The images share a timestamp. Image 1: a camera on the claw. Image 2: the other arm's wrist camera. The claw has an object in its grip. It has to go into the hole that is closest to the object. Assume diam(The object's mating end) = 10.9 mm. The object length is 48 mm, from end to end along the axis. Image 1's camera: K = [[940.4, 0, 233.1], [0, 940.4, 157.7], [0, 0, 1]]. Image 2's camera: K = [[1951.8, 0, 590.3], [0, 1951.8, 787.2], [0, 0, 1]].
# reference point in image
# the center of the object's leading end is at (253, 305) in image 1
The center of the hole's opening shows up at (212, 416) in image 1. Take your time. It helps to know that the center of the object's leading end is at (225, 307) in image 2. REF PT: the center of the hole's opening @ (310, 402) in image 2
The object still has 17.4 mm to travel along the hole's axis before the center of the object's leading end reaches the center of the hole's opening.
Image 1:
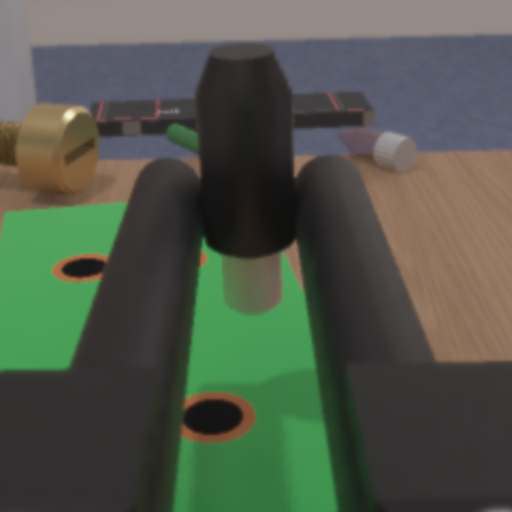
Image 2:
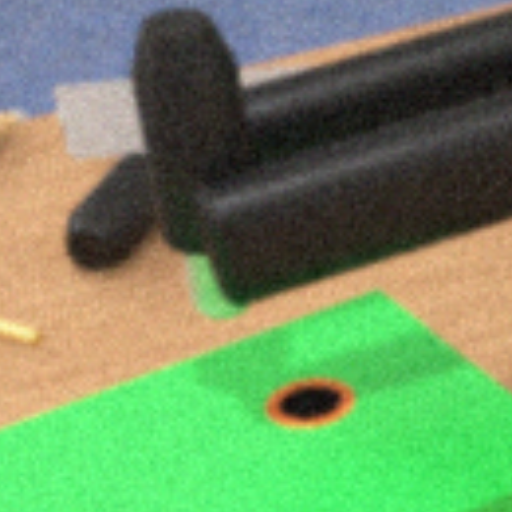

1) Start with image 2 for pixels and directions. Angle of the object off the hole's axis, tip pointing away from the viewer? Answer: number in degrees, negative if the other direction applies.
+1

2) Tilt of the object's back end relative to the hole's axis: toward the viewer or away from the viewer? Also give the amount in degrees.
Toward, 1°

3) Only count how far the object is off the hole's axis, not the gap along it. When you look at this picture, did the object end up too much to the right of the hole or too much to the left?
left

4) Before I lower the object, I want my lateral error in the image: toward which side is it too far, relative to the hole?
The left.

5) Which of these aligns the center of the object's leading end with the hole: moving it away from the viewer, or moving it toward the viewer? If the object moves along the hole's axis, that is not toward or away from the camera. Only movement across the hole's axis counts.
Toward

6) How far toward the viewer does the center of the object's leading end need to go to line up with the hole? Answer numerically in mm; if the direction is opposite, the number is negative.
+5.7

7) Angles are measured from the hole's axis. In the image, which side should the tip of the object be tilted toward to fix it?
Right
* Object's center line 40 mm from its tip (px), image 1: (243, 99)
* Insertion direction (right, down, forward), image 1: [0.03, 0.94, 0.33]
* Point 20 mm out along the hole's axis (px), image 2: (291, 299)
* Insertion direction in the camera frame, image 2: [0.06, 0.72, 0.69]
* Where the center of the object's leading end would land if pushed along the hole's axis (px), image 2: (244, 396)
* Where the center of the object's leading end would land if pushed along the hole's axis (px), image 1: (255, 386)
